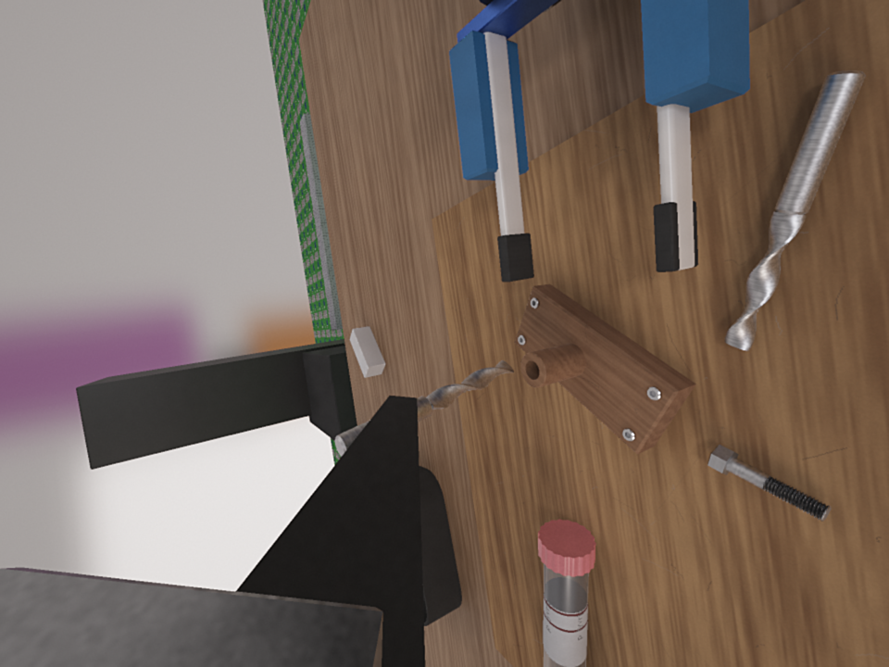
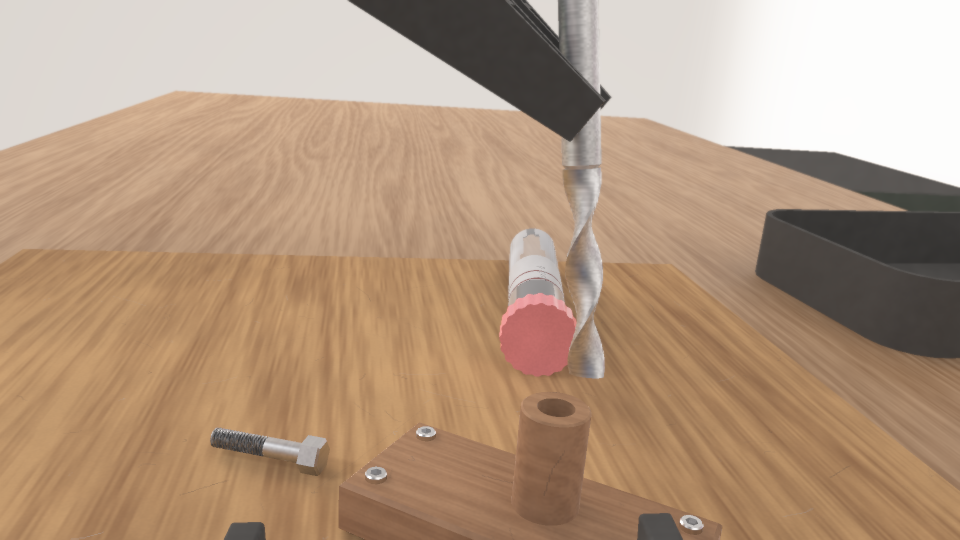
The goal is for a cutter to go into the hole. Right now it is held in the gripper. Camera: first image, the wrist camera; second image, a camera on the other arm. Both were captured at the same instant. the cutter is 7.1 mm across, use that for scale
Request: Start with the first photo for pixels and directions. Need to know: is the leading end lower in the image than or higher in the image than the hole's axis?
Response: higher

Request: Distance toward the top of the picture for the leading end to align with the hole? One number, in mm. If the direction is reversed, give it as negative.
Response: -3.7

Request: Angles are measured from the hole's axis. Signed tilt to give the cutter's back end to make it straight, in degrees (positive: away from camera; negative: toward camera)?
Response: +4°

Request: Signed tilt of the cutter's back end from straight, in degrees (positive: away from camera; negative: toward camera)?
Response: -4°

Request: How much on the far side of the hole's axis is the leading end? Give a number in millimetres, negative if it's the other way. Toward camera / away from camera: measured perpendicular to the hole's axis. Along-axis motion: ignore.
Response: 3.6

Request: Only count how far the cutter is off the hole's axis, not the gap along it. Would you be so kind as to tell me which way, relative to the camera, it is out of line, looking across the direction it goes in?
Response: Away from the camera

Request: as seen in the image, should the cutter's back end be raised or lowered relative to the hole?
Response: it should be raised.

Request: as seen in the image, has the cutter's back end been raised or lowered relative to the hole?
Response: it's been lowered.

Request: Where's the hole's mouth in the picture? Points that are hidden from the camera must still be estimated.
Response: (532, 370)

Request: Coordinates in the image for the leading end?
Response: (507, 366)

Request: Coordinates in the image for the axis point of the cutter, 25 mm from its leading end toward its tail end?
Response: (459, 389)

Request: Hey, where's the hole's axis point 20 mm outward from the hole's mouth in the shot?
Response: (491, 380)

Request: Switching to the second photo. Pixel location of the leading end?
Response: (586, 374)

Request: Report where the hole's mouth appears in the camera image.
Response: (556, 407)

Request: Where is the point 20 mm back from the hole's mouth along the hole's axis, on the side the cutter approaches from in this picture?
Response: (567, 313)

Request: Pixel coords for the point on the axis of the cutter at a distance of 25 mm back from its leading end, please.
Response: (583, 245)

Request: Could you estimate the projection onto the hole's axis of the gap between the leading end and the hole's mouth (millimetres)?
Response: 8.5

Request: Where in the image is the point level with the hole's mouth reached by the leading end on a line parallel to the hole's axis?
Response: (581, 414)

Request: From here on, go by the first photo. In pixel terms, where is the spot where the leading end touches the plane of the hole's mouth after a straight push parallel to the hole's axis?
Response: (523, 362)

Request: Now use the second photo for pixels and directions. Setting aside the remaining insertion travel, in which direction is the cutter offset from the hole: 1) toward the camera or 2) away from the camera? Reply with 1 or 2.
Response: 1

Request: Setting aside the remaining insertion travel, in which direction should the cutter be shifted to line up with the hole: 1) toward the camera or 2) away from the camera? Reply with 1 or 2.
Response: 2

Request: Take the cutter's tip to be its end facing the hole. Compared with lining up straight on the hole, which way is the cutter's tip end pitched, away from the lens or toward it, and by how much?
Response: Toward the lens, 6°

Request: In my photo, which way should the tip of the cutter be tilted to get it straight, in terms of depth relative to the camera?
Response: Away from the camera
